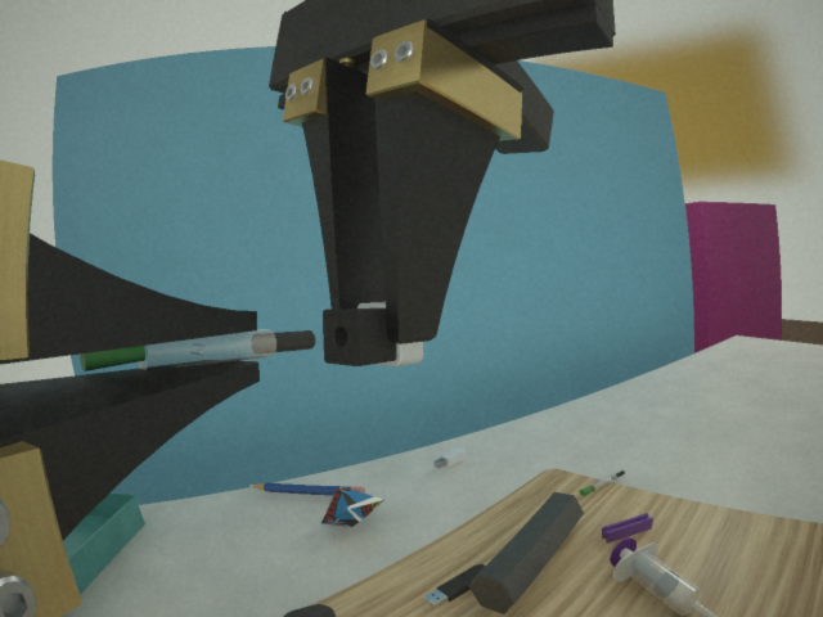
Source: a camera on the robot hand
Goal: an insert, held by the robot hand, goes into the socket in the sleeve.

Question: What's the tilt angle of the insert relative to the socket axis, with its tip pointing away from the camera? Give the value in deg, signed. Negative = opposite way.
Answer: 0

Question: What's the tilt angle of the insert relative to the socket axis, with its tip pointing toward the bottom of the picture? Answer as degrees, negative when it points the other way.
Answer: 0
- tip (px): (310, 339)
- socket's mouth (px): (340, 337)
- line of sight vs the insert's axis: 54°
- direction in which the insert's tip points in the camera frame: [0.65, -0.02, 0.76]
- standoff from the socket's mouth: 10.0 mm
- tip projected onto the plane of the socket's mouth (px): (340, 337)
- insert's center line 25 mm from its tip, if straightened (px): (220, 346)
